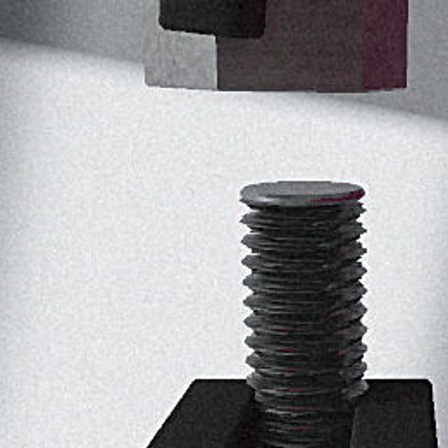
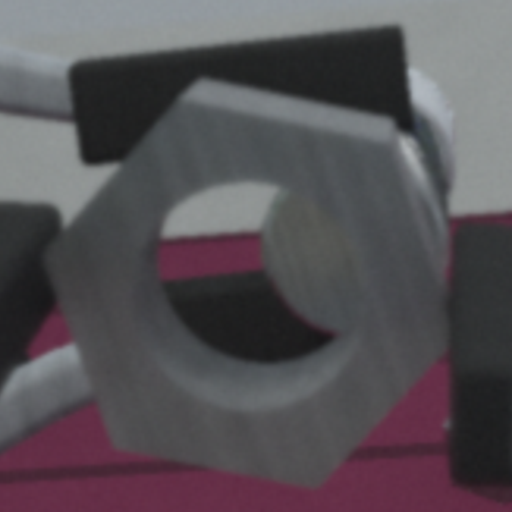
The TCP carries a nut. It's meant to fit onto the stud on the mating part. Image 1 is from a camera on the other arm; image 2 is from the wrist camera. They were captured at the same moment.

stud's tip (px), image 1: (302, 187)
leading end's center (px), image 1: (279, 88)
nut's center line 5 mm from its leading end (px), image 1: (278, 41)
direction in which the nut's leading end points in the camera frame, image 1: [-0.02, 0.95, 0.31]
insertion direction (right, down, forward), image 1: [-0.01, 0.95, 0.32]
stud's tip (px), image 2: (354, 248)
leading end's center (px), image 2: (265, 260)
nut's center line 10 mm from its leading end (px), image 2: (254, 287)
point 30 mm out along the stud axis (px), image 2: (335, 325)
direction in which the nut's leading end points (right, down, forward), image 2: [-0.03, -0.20, 0.98]
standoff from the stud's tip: 12 mm
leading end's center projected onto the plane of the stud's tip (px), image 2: (277, 235)
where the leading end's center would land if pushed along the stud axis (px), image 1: (282, 193)

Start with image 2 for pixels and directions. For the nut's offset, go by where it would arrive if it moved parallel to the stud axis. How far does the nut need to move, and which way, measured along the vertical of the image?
1 mm toward the bottom

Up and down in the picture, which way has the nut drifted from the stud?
Up

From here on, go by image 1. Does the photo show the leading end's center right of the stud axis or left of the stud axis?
left

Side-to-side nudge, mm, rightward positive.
2 mm
